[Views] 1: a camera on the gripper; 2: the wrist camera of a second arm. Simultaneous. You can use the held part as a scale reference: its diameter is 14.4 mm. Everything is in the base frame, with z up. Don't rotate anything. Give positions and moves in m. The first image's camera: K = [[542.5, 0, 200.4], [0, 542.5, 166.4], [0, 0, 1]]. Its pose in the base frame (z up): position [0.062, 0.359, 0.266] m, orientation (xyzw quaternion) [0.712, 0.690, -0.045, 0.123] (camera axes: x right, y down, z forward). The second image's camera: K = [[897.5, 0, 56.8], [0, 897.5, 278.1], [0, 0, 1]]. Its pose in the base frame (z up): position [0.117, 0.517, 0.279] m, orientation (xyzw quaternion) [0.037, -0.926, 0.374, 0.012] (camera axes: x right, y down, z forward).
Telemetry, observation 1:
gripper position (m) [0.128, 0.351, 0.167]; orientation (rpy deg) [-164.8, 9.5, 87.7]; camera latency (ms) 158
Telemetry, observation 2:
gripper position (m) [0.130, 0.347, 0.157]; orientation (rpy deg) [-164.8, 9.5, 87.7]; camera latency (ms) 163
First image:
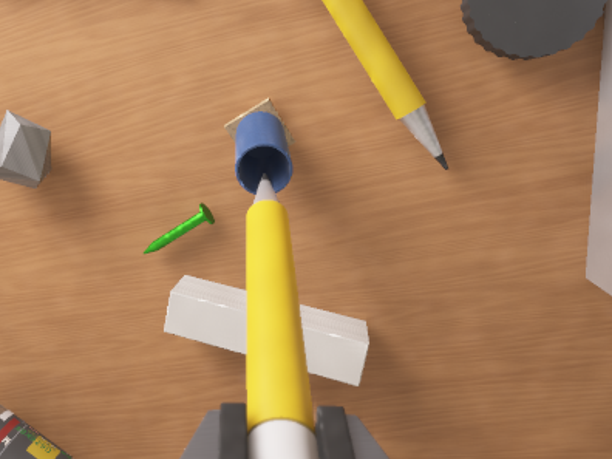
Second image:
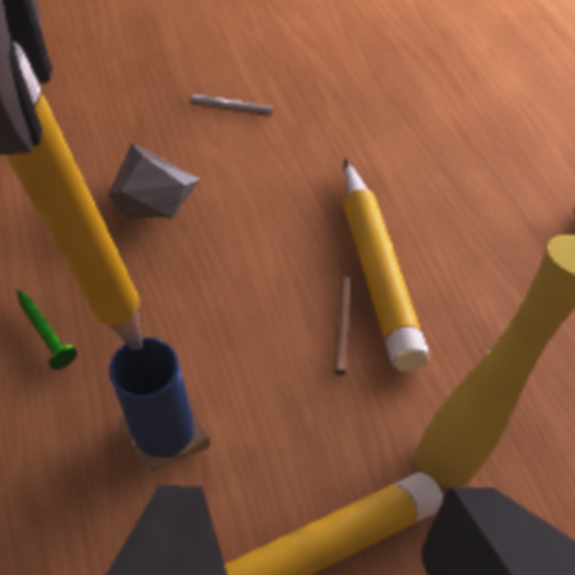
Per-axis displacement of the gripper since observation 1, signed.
[0.002, -0.004, -0.010]
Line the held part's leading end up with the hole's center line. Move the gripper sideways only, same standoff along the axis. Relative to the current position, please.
[0.001, 0.000, 0.000]
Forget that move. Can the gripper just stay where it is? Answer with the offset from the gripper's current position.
[0.000, 0.000, 0.000]
